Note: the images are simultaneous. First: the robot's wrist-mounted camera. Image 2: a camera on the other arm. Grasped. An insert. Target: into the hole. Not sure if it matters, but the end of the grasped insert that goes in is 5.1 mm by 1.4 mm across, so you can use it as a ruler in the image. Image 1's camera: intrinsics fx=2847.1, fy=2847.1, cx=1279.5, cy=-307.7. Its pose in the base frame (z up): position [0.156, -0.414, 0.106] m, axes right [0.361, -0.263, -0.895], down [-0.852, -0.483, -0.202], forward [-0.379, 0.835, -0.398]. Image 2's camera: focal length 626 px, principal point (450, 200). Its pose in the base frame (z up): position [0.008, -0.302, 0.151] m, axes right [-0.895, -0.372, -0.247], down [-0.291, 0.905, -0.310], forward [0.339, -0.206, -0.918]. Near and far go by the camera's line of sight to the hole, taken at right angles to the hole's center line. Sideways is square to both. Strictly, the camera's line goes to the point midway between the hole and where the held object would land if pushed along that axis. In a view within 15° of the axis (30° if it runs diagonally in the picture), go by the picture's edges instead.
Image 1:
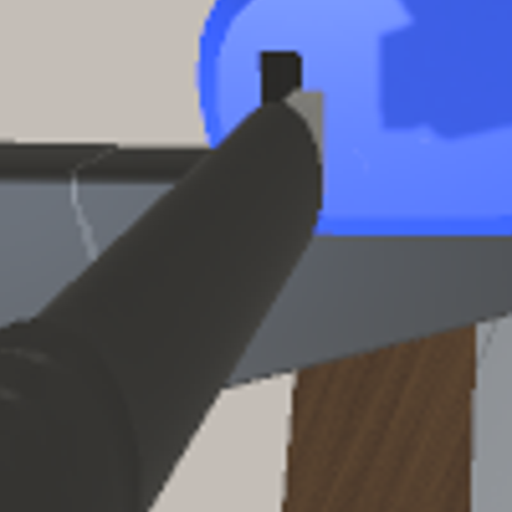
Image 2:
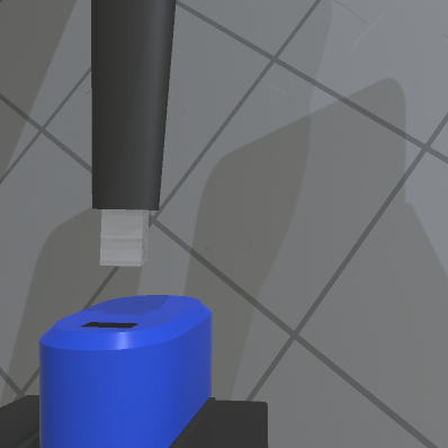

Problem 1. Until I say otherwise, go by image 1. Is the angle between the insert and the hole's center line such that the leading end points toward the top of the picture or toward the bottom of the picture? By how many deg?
down, 1 degree
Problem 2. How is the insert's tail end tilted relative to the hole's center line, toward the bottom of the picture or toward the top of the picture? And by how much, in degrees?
up, 1 degree
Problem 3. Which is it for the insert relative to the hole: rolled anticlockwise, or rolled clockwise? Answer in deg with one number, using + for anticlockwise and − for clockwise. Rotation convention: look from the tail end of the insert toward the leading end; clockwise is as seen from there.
-3
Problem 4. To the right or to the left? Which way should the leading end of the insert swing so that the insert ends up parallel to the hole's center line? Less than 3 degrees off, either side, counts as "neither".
right
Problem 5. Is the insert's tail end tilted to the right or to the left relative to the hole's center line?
right
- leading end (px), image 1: (310, 139)
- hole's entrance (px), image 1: (283, 105)
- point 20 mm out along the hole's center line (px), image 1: (128, 242)
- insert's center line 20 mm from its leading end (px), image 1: (198, 283)
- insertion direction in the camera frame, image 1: [0.00, -0.16, 0.99]
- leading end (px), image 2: (123, 265)
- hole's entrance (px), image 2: (110, 325)
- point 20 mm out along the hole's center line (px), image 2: (110, 154)
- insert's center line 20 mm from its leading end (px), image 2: (129, 103)
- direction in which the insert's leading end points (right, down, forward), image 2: [-0.02, 1.00, -0.03]
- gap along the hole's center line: 6.4 mm
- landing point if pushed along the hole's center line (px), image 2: (123, 317)
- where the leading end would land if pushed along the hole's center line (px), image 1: (352, 100)
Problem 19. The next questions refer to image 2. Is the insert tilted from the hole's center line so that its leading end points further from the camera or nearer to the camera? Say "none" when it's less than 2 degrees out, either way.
nearer
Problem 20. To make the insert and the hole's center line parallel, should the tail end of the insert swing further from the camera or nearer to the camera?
nearer
